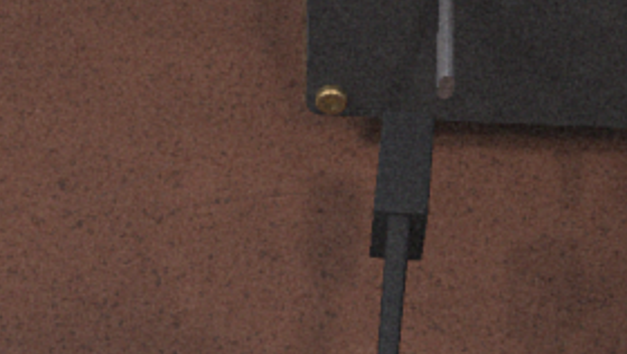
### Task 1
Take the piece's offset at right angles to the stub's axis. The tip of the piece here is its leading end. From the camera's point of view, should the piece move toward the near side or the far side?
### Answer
Toward the far side.

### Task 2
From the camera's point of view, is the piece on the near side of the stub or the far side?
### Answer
The near side.

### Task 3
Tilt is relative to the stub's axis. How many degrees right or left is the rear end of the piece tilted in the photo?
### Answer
2° left.

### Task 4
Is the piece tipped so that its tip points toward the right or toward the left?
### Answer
Its tip points toward the right.

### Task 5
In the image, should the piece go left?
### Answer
No

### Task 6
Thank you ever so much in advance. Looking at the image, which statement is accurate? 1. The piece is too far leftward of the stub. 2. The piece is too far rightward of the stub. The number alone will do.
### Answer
1

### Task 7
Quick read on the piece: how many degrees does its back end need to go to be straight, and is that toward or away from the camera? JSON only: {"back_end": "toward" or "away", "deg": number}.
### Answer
{"back_end": "away", "deg": 2}
